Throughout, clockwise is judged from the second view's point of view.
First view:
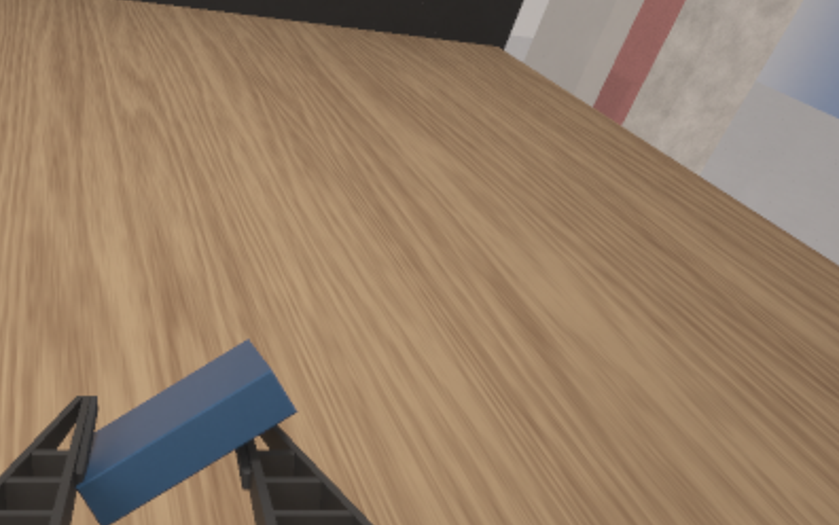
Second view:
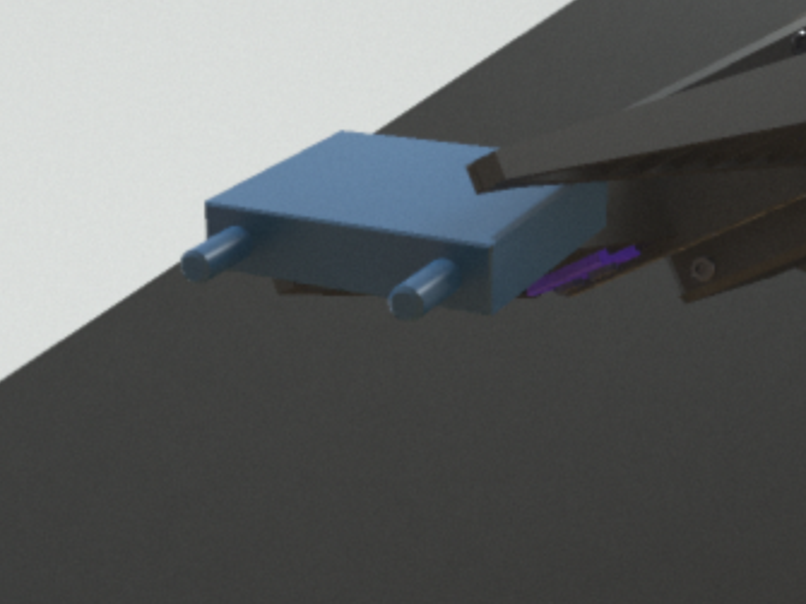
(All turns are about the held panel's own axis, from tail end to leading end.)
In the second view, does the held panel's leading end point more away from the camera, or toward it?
Toward
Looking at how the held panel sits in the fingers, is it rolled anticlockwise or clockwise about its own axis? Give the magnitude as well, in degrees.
Clockwise, 32°
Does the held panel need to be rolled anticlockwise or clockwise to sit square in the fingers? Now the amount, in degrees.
Anticlockwise, 32°
